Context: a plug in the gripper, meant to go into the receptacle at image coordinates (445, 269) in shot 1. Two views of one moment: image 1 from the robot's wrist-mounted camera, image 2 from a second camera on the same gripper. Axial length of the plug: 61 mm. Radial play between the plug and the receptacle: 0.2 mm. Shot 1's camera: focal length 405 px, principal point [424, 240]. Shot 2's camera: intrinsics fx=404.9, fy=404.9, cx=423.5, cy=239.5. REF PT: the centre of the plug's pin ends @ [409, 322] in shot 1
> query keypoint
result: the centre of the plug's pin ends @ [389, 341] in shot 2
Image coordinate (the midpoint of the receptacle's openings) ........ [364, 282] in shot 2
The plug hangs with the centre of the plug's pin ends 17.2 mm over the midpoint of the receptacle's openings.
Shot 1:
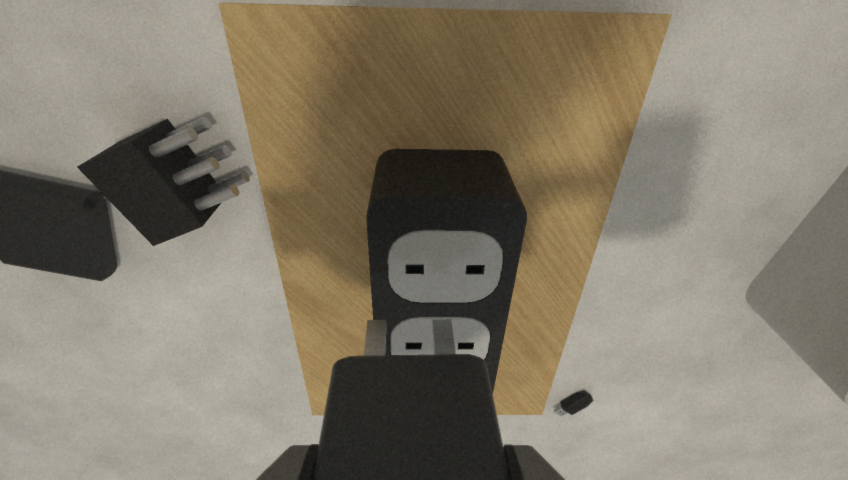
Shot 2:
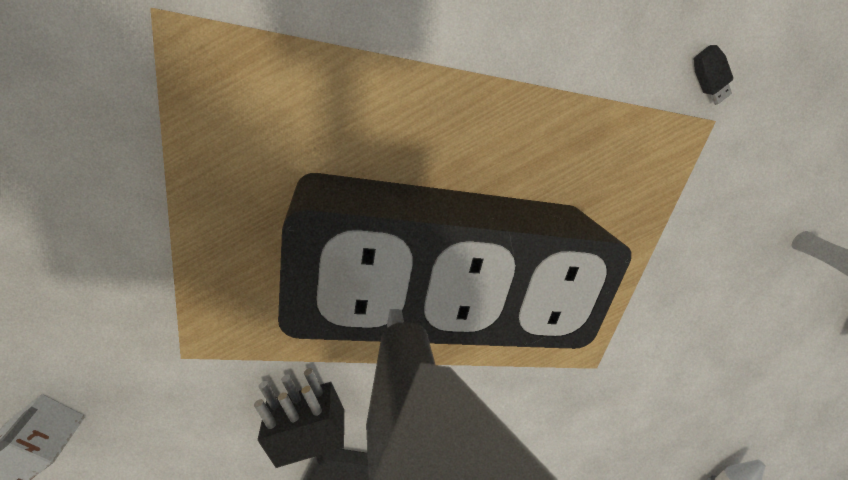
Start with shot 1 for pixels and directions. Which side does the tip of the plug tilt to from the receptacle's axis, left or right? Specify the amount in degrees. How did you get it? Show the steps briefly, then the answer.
Tip at [409, 322]
30 mm back along its center line: [410, 401]
If it were straight, that would be at [408, 401]
The difference has a component of 2.3 px right
At about 3.57 px/mm, that's 2.3 / 3.57 = 0.6 mm
Its rear end leans asin(0.6 / 30) = 1° that way, so its tip points left
=> 1° left
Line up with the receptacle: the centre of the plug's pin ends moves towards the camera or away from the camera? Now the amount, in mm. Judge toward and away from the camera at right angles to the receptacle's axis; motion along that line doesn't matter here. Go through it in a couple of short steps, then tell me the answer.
Shot 1: tip at [409, 322], receptacle at [445, 269]
Shot 2: tip at [389, 341], receptacle at [364, 282]
Let g be the gap along the axis, d the offset away from shot 1's camera, and s the offset to the right in shot 1
s ≈ -13.2 mm
In shot 1 it looks 16.9 mm out along the axis: 0.63 g + 0.78 d + 0.06 s = 16.9
In shot 2 it looks 7.2 mm across the axis (right is positive): 0.99 d + 0.12 s = 7.2
Solving: g = 17.1 mm, d = 8.9 mm
=> 8.9 mm towards
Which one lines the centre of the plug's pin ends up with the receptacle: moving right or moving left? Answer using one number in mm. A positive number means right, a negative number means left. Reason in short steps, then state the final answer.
Tip at [409, 322], receptacle at [445, 269]
Gap along the axis ≈ 17.2 mm
Pushed straight in, it lands at [409, 289]
Its miss has a component of 35.7 px left
Scale that way ≈ 2.7 px/mm
Offset = 35.7 / 2.7 = 13.2 mm
=> 13.2
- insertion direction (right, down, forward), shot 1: [-0.02, -0.56, 0.83]
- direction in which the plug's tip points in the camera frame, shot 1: [-0.04, -0.56, 0.82]
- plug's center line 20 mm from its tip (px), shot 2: [395, 384]
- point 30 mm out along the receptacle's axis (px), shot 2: [368, 336]
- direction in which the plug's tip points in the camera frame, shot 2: [-0.17, -0.43, 0.89]
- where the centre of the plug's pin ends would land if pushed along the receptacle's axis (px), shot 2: [385, 312]
